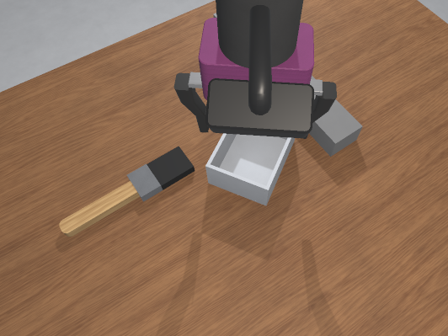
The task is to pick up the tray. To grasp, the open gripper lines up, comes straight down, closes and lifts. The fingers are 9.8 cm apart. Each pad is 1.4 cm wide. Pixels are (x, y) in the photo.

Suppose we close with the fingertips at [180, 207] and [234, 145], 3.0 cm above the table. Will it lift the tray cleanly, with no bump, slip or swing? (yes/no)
yes
